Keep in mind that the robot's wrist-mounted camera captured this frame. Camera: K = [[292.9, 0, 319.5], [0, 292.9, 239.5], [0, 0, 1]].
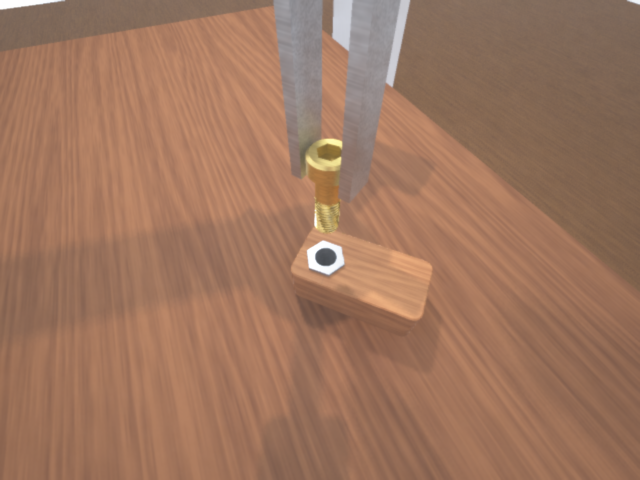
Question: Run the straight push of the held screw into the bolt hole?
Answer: Yes. It's lined up and straight, so guide it straight in.
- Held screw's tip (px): (326, 225)
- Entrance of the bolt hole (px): (325, 256)
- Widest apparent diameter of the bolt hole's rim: 23 px
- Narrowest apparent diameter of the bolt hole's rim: 19 px
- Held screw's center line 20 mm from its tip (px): (327, 198)
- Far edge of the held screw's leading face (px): (326, 216)
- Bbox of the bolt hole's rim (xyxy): [314, 247, 336, 266]
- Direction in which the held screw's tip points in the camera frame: [0.00, 0.57, 0.82]
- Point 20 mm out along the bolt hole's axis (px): (326, 237)
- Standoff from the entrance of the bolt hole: 30.1 mm
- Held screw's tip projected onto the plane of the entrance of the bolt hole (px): (325, 256)
